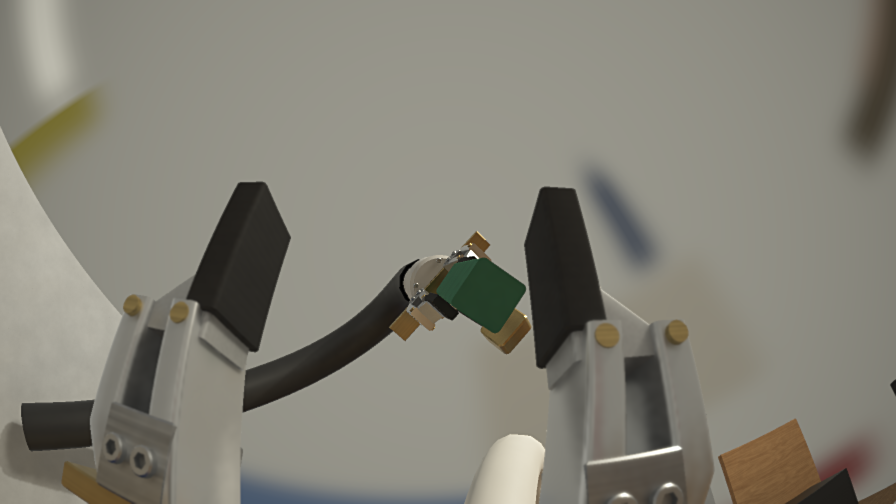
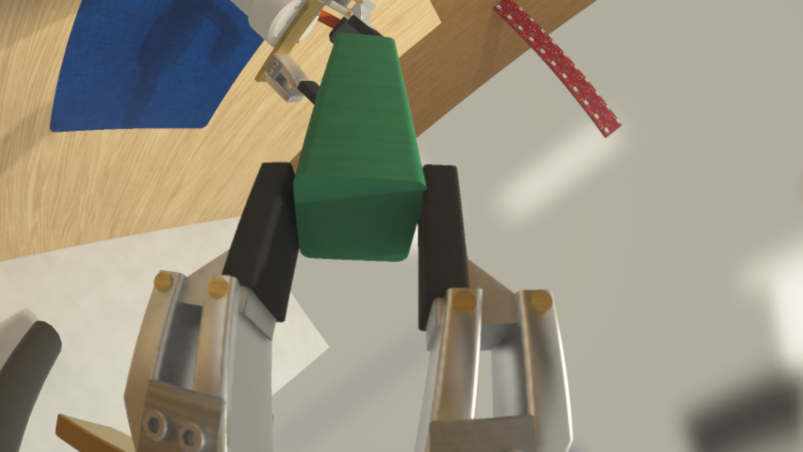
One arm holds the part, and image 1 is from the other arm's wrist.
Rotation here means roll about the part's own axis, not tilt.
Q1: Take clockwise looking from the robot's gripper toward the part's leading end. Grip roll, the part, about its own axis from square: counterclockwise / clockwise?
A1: clockwise
